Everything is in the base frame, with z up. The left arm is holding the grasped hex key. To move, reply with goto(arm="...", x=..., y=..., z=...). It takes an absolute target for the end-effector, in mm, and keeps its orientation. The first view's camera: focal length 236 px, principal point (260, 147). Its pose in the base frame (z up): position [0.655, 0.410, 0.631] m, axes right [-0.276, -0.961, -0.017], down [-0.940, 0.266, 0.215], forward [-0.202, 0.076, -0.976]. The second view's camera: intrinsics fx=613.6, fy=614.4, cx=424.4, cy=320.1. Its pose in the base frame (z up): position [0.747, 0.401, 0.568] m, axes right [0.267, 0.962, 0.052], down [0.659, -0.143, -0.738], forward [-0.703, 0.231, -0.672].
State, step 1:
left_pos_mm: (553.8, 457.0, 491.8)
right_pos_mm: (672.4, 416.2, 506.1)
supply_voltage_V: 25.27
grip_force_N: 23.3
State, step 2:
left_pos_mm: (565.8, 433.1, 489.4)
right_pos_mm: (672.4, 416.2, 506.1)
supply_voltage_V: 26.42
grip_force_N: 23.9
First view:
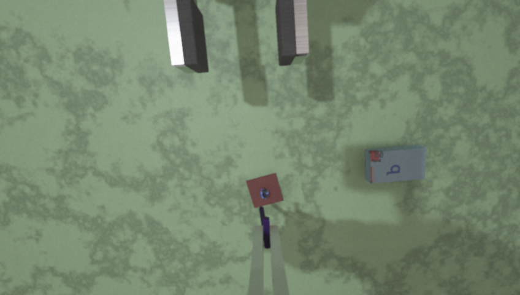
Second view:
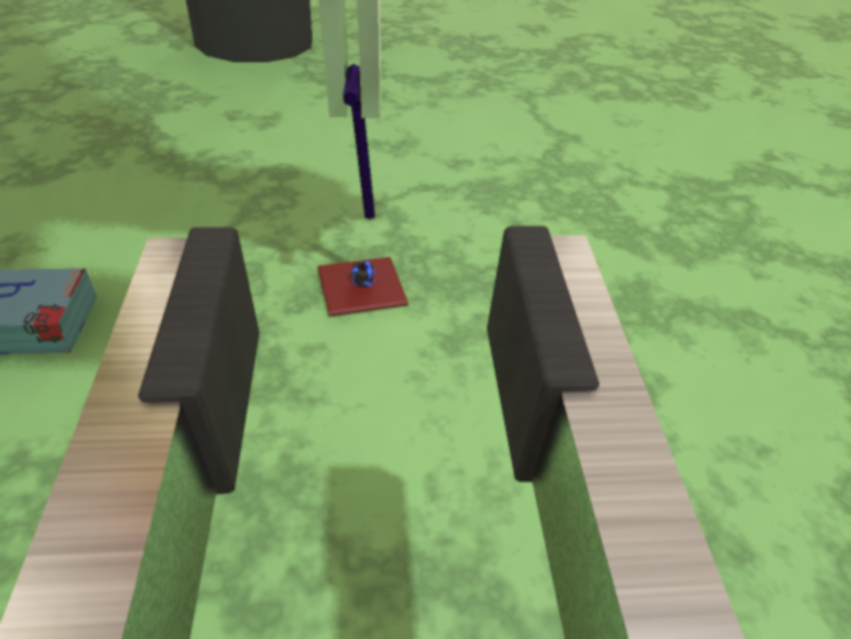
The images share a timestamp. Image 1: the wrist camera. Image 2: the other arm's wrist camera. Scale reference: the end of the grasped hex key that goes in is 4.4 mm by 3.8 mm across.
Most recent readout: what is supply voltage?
26.42 V
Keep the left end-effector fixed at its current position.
goto(arm="left", x=565.8, y=433.1, z=489.4)
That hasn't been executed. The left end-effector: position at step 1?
(553.8, 457.0, 491.8)
